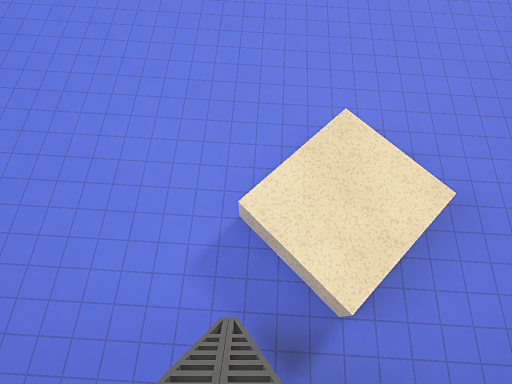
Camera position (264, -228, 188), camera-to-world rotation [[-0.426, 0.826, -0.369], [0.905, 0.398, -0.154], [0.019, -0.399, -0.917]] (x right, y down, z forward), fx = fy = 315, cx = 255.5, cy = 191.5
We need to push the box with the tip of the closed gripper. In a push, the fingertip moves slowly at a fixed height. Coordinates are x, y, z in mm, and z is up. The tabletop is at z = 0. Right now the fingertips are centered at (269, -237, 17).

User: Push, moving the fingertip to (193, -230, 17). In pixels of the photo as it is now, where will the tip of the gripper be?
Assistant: (299, 207)

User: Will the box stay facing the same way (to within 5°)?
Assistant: No

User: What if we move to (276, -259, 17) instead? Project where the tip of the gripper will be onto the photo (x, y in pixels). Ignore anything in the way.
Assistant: (183, 326)

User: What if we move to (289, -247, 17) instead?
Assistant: (191, 363)
